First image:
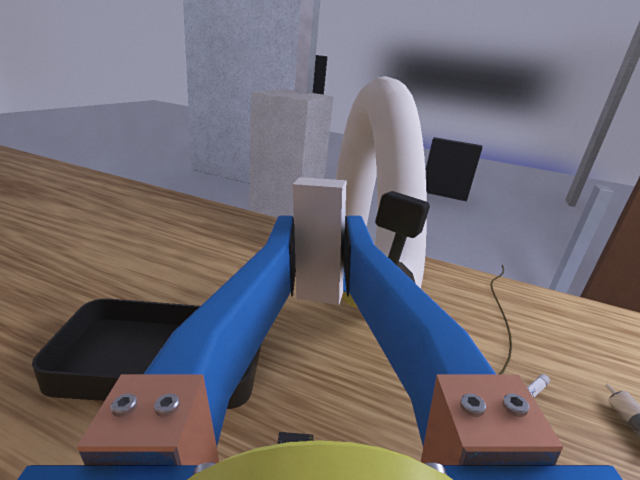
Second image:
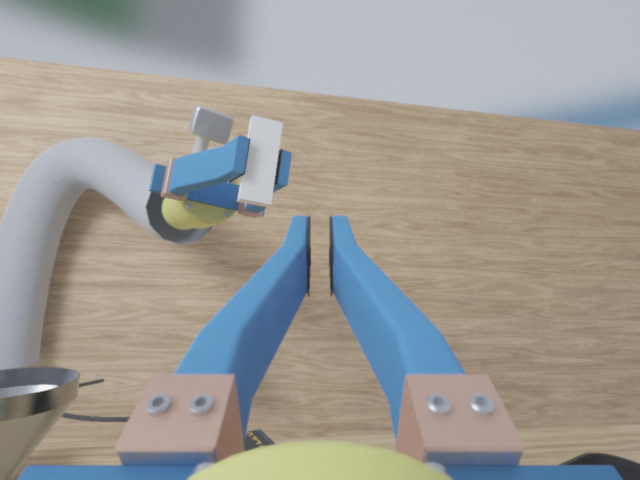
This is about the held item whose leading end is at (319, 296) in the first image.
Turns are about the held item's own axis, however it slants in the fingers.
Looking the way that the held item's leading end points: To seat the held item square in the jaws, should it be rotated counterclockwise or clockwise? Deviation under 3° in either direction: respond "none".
Counterclockwise
